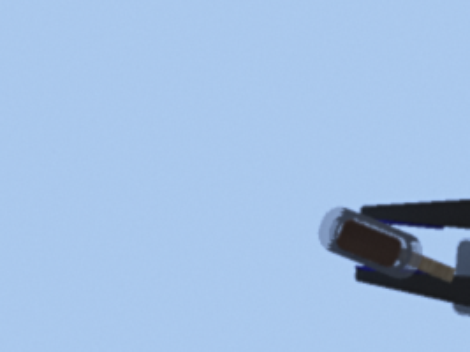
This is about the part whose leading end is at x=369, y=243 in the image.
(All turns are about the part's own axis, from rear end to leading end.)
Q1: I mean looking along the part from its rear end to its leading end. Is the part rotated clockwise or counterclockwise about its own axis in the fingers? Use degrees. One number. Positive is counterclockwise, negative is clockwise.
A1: 17
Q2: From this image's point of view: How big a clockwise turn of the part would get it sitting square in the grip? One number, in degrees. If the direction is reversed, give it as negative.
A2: -17
